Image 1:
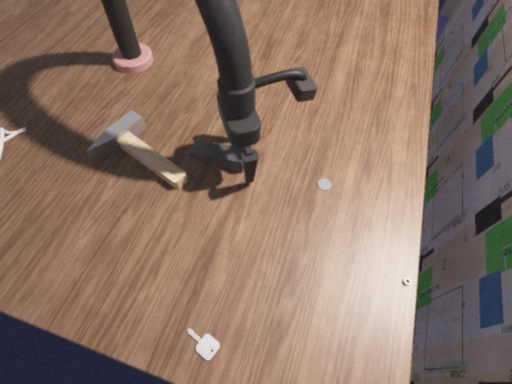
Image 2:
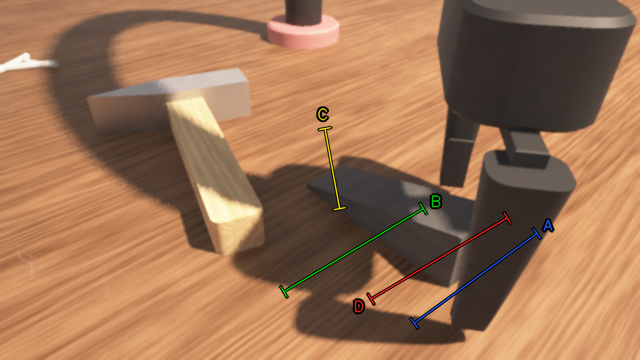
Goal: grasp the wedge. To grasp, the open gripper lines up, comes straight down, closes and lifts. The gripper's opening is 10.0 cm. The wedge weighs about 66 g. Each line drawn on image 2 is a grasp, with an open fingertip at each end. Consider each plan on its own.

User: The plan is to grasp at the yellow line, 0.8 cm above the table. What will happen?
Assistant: A finger hits the wedge on the way in.

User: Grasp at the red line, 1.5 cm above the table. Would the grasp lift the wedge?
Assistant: Yes

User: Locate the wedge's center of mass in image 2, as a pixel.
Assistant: [410, 217]
